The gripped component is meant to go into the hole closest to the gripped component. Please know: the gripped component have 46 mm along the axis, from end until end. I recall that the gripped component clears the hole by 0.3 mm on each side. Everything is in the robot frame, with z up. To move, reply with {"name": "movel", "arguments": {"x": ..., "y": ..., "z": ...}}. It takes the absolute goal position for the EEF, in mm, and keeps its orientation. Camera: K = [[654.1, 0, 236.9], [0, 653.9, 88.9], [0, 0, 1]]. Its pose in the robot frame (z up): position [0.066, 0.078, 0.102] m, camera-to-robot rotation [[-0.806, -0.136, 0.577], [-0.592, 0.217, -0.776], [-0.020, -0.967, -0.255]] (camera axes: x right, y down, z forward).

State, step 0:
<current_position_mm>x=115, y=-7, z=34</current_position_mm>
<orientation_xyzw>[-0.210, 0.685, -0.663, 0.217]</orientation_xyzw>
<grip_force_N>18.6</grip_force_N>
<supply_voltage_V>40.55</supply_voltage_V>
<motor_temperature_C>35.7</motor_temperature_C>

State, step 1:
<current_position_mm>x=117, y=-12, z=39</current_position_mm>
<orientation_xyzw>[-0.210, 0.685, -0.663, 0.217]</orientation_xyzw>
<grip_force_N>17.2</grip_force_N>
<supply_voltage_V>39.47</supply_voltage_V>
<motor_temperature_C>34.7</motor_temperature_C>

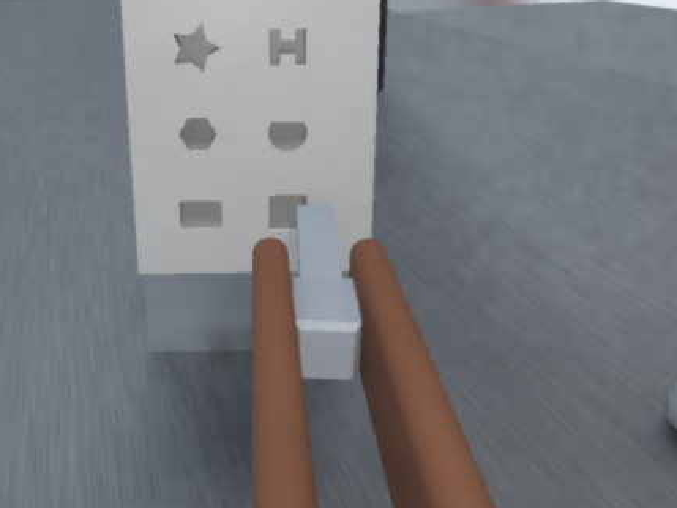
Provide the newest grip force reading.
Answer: 17.2 N

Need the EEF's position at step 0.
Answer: x=115, y=-7, z=34

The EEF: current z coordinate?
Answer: 39

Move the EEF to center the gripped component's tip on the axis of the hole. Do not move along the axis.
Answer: {"name": "movel", "arguments": {"x": 121, "y": -9, "z": 40}}
